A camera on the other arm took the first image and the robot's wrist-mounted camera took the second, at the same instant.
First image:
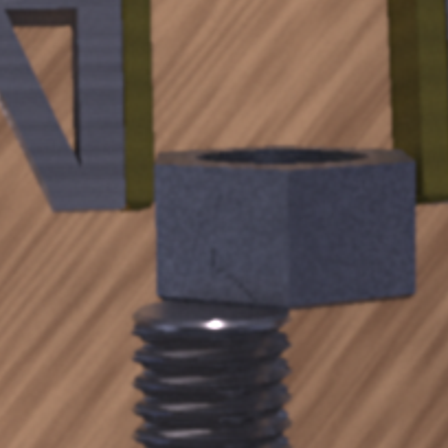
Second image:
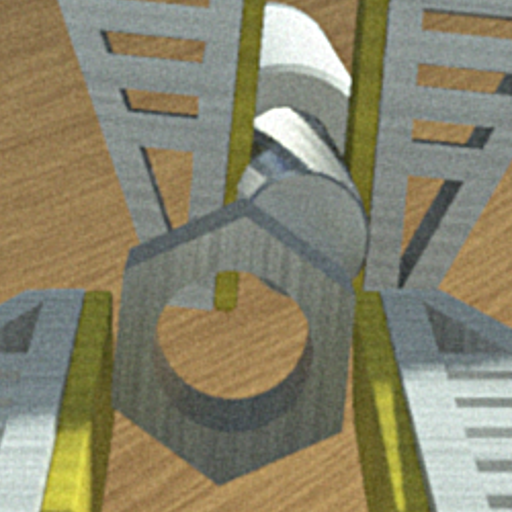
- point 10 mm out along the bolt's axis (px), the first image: (208, 104)
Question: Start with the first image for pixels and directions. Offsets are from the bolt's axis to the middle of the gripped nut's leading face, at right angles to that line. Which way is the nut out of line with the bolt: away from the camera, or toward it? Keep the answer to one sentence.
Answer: It is out of line away from the camera.
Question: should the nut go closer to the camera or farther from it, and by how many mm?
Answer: closer to the camera, 5.5 mm
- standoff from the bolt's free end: 0.2 mm
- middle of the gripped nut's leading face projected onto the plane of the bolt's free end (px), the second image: (232, 321)
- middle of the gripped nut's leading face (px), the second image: (232, 322)
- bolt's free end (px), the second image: (304, 236)
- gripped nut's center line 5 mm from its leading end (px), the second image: (232, 343)
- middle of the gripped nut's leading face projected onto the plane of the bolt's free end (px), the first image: (283, 292)
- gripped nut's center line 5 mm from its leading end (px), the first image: (282, 191)
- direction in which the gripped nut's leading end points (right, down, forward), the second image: [0.04, 0.03, 1.00]
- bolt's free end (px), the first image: (210, 309)
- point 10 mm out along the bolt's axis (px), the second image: (312, 271)
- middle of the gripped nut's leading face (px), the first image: (283, 288)
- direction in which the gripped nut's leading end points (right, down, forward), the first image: [0.01, 1.00, 0.04]
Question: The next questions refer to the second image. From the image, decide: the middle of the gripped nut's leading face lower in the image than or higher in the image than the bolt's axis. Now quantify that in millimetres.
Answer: 5.0 mm lower
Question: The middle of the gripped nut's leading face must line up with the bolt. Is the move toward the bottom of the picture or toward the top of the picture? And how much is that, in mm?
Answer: 5.0 mm up
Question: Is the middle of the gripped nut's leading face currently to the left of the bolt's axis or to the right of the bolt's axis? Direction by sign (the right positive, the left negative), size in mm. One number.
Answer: -4.2
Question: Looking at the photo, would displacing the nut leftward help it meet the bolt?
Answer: No
